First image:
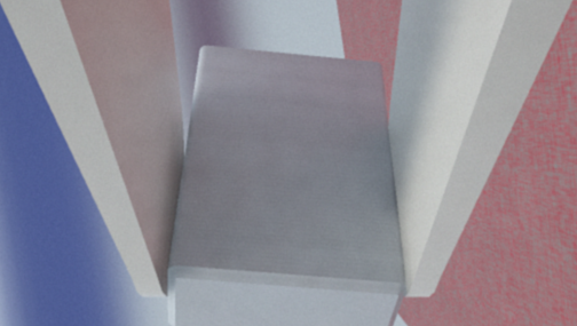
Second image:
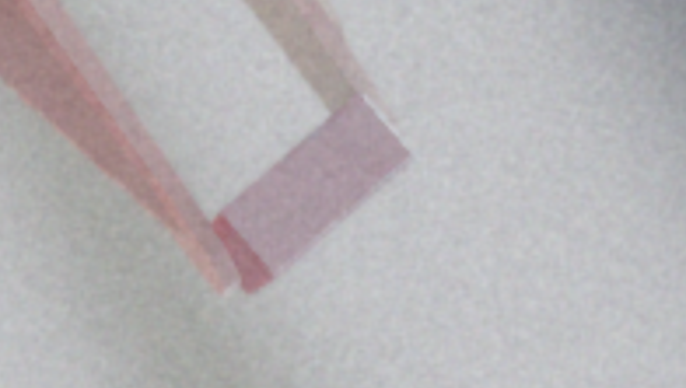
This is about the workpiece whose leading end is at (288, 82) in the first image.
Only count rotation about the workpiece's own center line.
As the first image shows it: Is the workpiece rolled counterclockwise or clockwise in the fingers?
clockwise
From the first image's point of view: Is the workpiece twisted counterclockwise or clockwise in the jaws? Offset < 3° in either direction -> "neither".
clockwise
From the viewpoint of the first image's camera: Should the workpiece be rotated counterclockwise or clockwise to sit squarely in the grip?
counterclockwise
